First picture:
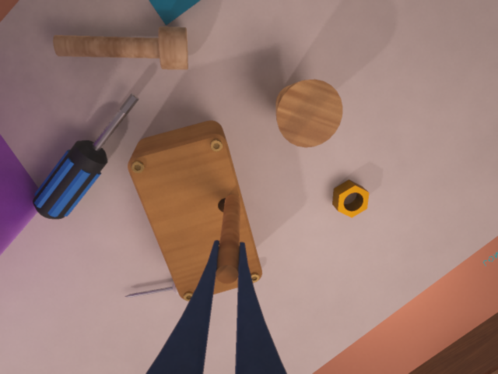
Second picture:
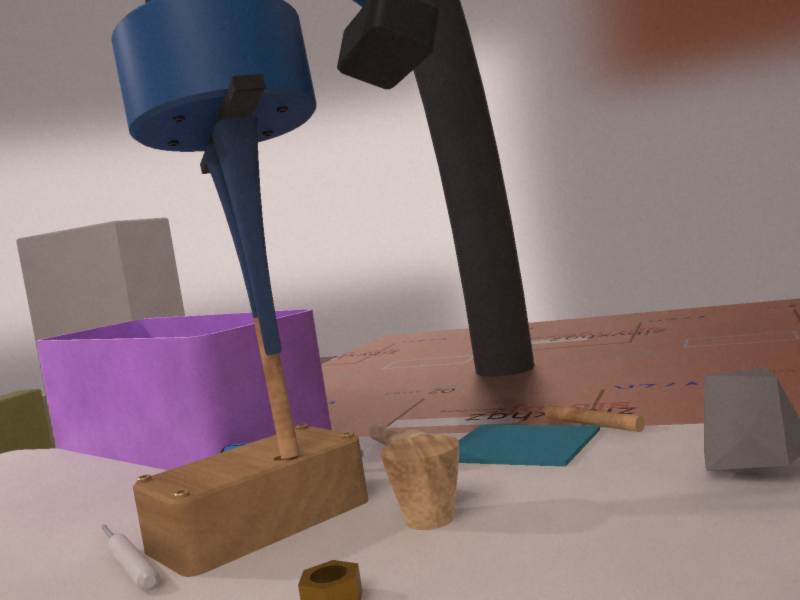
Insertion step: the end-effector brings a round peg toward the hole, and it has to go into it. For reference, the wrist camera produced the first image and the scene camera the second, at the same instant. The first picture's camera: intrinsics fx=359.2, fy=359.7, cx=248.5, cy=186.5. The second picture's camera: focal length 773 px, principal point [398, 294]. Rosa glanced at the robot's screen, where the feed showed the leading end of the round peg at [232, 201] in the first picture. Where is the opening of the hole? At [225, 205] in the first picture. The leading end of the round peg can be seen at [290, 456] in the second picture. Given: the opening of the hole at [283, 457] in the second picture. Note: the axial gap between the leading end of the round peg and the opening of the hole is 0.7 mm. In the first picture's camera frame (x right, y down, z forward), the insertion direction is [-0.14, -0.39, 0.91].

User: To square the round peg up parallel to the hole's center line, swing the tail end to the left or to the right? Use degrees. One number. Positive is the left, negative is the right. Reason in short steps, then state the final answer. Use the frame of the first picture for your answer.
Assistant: Tip at [232, 201]
50 mm back along its center line: [228, 256]
If it were straight, that would be at [246, 256]
The difference has a component of 17.2 px to the left
At about 2.58 px/mm, that's 17.2 / 2.58 = 6.7 mm
Its tail end leans asin(6.7 / 50) = 8° that way, so its tip points to the right
=> -8
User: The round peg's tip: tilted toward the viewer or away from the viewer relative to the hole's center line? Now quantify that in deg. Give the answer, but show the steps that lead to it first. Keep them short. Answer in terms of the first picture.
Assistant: Tip at [232, 201]
50 mm back along its center line: [228, 256]
If it were straight, that would be at [246, 256]
The difference has a component of 3.2 px toward the viewer
At about 2.16 px/mm, that's 3.2 / 2.16 = 1.5 mm
Its tail end leans asin(1.5 / 50) = 2° that way, so its tip points away from the viewer
=> away, 2°
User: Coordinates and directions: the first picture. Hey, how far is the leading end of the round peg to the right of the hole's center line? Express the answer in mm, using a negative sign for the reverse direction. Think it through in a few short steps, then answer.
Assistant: Tip at [232, 201], hole at [225, 205]
Gap along the axis ≈ 0.7 mm
Pushed straight in, it lands at [232, 200]
Its miss has a component of 7.5 px to the right
Scale that way ≈ 1.93 px/mm
Offset = 7.5 / 1.93 = 3.9 mm
=> 3.9
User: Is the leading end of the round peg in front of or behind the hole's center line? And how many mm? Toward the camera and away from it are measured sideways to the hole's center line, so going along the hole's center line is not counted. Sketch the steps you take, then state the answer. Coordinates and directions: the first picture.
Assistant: The first picture: tip at [232, 201], hole at [225, 205]
The second picture: tip at [290, 456], hole at [283, 457]
Let g be the gap along the axis, d the offset away from the first picture's camera, and s the offset to the right in the first picture
s ≈ 3.9 mm
In the first picture it looks -1.3 mm out along the axis: 0.44 g + 0.9 d - 0.02 s = -1.3
In the second picture it looks 0.0 mm out along the axis: 0.97 g - 0.11 d - 0.24 s = 0.0
Solving: g = 0.8 mm, d = -1.7 mm
=> in front, 1.7 mm
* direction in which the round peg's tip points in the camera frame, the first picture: [-0.01, -0.39, 0.92]
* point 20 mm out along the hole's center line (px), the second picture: [275, 412]
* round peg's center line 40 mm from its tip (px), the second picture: [272, 365]
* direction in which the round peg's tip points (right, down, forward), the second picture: [0.20, 0.98, -0.04]
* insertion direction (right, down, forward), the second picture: [0.15, 0.99, 0.08]
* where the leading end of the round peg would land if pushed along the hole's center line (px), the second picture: [290, 457]
